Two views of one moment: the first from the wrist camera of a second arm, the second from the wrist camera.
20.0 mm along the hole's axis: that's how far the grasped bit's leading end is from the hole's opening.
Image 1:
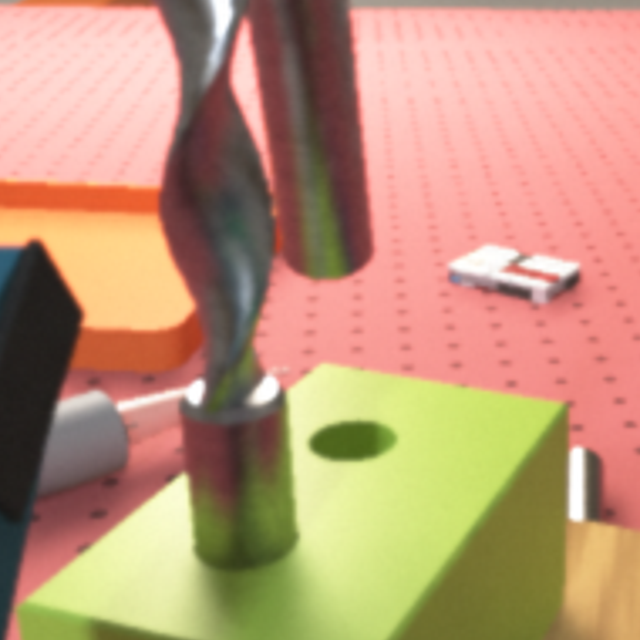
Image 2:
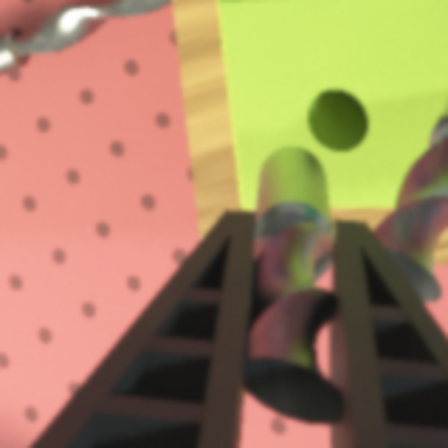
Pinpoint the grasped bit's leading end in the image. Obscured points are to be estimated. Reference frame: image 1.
(330, 259)
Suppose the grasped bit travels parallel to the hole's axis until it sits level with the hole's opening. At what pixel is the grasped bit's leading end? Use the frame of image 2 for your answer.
(328, 137)
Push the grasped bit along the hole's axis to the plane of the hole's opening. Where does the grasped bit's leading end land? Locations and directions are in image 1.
(339, 429)
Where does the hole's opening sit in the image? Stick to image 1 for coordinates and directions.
(352, 440)
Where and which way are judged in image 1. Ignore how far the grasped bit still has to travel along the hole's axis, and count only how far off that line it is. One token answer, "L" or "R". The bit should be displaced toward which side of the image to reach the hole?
R
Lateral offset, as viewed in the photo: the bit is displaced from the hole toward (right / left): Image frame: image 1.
Left
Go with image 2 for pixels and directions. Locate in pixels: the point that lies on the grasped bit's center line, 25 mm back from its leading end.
(292, 224)
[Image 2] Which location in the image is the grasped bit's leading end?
(292, 179)
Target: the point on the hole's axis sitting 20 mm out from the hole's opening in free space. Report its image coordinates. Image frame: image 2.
(303, 160)
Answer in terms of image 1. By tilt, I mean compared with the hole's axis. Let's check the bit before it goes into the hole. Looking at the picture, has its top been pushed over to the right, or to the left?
Left
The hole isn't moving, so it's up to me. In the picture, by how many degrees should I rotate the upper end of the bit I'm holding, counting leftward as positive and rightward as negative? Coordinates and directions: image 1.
-3°
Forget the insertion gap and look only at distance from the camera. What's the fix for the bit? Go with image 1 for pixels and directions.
Move it toward the camera.
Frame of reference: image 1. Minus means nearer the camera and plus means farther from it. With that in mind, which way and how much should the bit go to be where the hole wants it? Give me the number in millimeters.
-3 mm
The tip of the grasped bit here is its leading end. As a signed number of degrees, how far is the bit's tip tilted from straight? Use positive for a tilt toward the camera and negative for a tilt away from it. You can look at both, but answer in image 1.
-17°
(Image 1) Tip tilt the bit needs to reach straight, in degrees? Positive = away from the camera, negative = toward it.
-17°
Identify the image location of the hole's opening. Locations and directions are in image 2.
(337, 120)
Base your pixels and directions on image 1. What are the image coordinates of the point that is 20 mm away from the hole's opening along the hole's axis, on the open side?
(344, 268)
